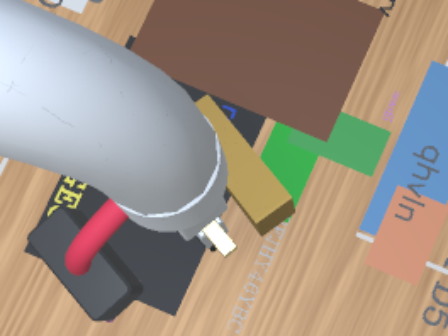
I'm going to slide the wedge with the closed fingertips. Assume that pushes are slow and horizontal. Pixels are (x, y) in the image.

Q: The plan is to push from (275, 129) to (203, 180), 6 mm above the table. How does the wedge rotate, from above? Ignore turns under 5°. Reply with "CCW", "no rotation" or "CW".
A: CCW
